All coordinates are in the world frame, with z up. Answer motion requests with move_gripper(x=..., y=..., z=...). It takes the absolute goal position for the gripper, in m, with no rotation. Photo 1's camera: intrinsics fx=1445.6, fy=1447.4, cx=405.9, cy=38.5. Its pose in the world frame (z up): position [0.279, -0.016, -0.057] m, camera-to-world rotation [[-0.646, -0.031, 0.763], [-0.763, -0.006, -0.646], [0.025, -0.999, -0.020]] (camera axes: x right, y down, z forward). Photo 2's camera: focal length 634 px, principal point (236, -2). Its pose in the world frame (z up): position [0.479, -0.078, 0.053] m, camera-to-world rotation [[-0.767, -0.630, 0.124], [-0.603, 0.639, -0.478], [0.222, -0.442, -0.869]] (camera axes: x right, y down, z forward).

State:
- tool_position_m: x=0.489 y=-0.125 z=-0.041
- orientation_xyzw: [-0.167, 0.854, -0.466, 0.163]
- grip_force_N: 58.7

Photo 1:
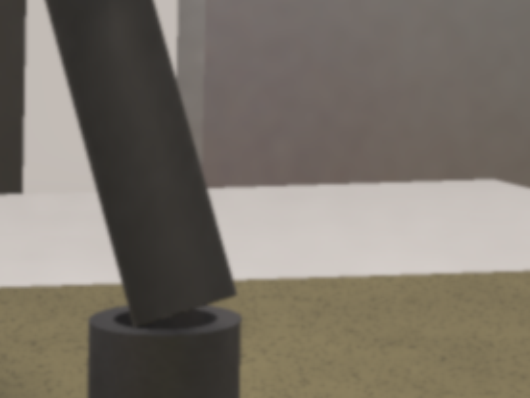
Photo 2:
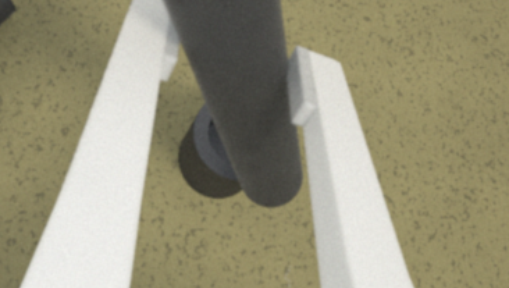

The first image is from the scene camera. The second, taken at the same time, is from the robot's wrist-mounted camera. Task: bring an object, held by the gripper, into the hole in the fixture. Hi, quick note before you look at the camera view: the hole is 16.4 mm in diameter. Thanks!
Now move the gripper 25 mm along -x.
move_gripper(x=0.464, y=-0.125, z=-0.041)
